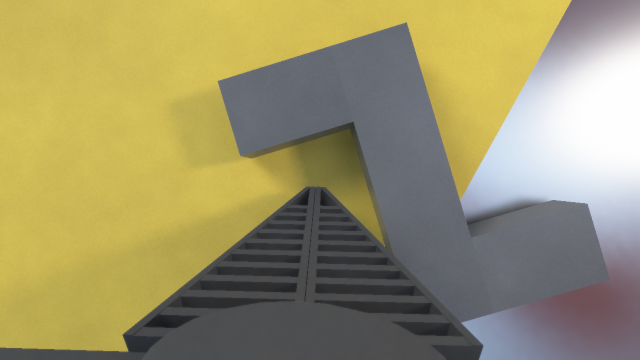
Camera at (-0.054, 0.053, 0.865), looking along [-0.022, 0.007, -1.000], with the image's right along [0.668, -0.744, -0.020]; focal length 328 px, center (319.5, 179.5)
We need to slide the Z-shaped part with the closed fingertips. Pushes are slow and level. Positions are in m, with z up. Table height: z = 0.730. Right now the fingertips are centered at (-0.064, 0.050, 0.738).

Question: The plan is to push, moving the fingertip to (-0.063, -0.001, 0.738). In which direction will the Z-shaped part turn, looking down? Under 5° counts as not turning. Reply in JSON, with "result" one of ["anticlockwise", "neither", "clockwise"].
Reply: {"result": "anticlockwise"}

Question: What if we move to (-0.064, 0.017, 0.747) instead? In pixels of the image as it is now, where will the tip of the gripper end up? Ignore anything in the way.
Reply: (382, 264)
